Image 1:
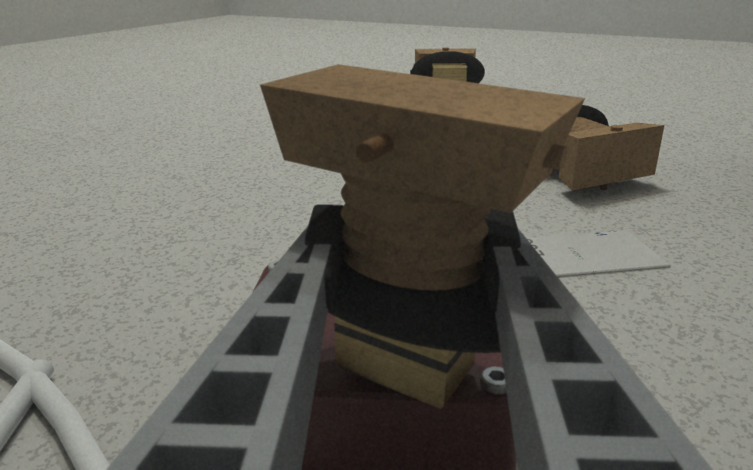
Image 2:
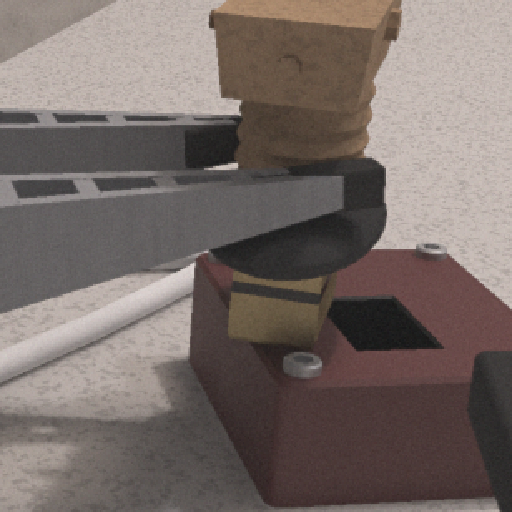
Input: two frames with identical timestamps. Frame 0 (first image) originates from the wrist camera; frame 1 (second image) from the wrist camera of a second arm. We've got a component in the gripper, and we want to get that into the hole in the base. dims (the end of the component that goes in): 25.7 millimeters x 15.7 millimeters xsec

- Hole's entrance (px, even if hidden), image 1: [402, 324]
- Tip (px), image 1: [404, 368]
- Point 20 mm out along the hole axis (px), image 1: [403, 252]
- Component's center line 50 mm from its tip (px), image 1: [416, 146]
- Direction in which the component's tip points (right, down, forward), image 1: [-0.02, 0.90, 0.44]
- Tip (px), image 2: [282, 319]
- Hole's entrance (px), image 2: [376, 321]
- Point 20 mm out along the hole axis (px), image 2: [389, 221]
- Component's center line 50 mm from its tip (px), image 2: [312, 51]
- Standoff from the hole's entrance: 1.6 mm
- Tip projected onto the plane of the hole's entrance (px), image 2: [281, 326]
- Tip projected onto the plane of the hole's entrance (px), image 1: [404, 373]

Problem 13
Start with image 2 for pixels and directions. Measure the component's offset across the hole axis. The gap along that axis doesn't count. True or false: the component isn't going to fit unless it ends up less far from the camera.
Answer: False

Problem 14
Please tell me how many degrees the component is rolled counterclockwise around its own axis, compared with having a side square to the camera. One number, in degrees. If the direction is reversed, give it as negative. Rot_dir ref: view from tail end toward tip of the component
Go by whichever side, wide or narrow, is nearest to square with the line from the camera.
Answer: -8

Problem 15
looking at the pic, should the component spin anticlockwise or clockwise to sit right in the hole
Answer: anticlockwise

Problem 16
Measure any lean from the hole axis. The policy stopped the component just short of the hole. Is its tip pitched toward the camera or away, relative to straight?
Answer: Its tip is pitched away from the camera.

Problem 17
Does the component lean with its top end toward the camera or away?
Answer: toward

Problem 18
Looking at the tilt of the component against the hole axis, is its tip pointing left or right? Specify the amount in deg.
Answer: Left, 1 degree

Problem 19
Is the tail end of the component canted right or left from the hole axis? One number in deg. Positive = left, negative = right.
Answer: -1

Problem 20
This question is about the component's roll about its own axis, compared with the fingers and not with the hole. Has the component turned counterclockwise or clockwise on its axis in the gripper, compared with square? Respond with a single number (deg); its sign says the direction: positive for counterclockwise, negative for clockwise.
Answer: -27
